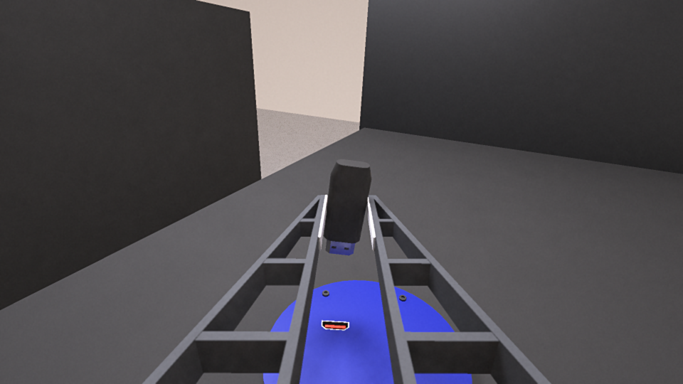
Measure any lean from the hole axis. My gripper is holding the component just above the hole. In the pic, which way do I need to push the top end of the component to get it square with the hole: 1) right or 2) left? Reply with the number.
2

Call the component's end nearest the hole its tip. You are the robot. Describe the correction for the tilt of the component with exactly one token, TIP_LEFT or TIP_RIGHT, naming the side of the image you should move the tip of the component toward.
TIP_RIGHT

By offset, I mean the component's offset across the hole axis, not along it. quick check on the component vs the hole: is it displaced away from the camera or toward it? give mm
away from the camera, 3.0 mm

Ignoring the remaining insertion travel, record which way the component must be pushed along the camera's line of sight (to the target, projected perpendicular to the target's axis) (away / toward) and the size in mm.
Toward, 3.0 mm

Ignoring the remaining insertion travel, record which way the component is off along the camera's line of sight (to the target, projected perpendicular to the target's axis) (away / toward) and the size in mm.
Away, 3.0 mm

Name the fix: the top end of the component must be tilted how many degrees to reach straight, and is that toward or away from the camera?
4.4 degrees away from the camera

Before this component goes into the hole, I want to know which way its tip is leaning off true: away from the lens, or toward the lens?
Away from the lens
